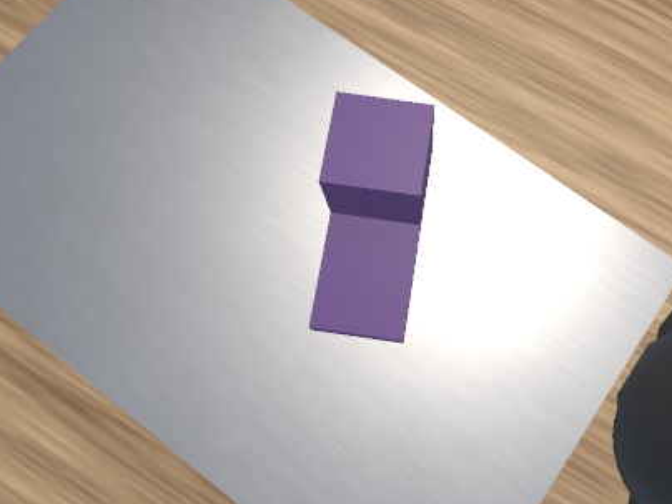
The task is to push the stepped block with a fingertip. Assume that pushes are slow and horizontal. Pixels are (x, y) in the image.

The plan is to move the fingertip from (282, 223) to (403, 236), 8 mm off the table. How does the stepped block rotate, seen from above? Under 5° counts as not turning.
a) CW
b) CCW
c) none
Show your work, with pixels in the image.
In the image, it goes mostly right.
The center of mass is at (378, 185). Projected to the push's height, it's at (379, 197).
The push's line passes below the center of mass.
Pushing right, below the center of mass, turns it counterclockwise.
Answer: b
